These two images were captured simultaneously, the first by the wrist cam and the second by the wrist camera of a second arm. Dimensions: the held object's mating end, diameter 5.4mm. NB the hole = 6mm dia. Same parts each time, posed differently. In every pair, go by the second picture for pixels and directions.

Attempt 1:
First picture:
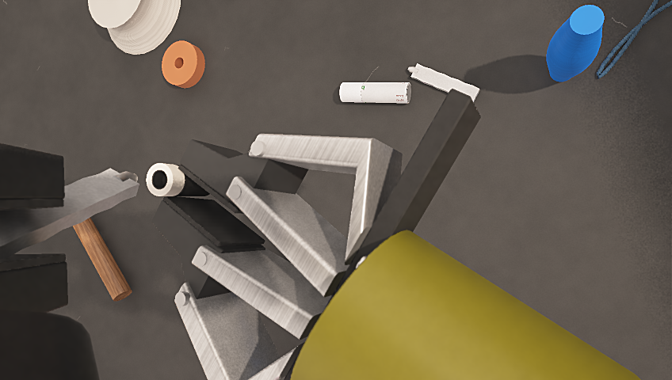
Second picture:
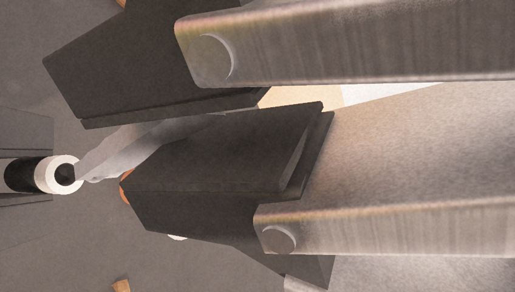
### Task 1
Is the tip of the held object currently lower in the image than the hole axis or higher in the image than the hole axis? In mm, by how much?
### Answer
0 mm
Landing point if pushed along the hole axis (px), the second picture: [66, 175]

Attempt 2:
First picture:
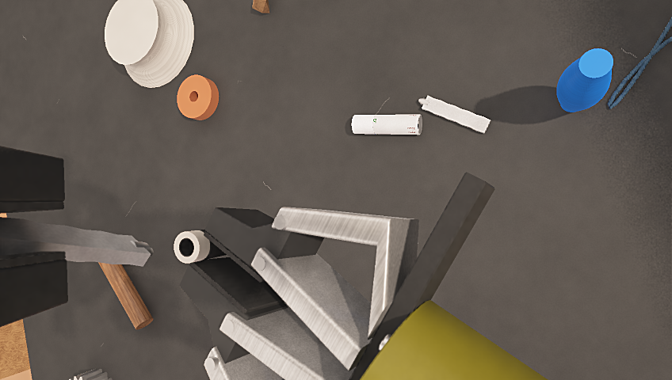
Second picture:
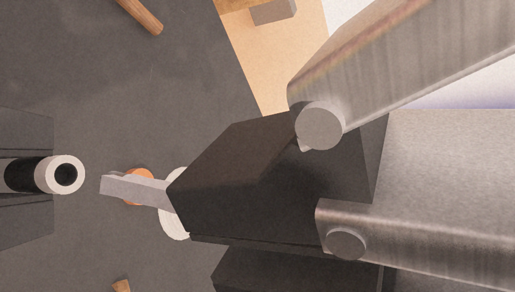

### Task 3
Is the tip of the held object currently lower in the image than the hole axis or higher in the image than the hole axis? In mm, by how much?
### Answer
1 mm lower
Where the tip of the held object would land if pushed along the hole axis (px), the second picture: [62, 179]
